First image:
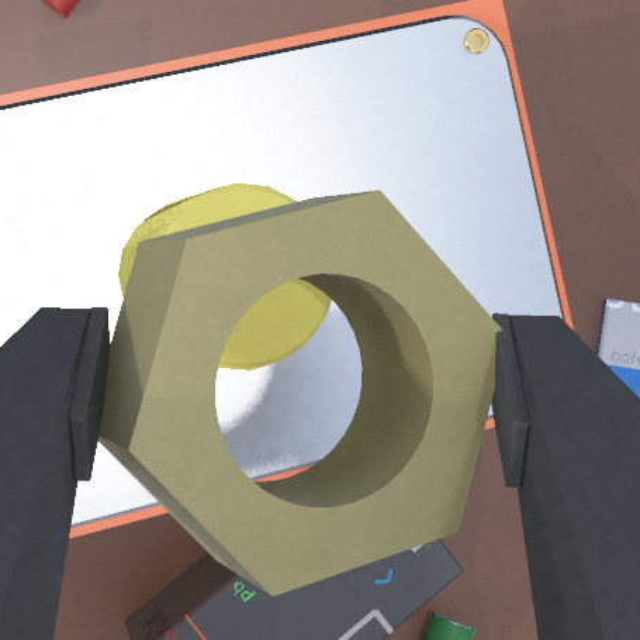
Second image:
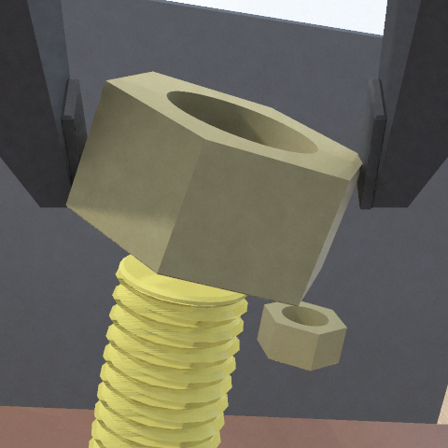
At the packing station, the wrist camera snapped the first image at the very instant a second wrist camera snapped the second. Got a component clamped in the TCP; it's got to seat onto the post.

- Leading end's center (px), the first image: [265, 376]
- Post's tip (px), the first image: [246, 276]
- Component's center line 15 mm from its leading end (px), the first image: [309, 386]
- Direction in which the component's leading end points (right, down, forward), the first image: [-0.36, 0.00, 0.93]
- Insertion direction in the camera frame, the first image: [-0.20, 0.00, 0.98]
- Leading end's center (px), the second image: [199, 239]
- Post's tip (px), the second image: [185, 271]
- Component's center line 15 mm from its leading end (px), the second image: [230, 153]
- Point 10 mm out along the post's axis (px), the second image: [195, 217]
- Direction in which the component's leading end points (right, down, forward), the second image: [-0.34, 0.90, 0.29]
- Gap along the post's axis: 10 mm
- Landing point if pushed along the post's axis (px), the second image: [188, 297]
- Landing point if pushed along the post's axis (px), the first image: [252, 370]
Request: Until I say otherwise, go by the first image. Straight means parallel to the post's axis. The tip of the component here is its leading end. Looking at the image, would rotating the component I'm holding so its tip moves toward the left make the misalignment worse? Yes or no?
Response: Yes
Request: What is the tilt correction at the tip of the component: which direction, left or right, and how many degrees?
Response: Right, 9.3°
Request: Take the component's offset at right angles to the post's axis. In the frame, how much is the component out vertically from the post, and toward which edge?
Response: 12 mm, toward the bottom edge
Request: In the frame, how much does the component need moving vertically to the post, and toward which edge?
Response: 12 mm, toward the top edge
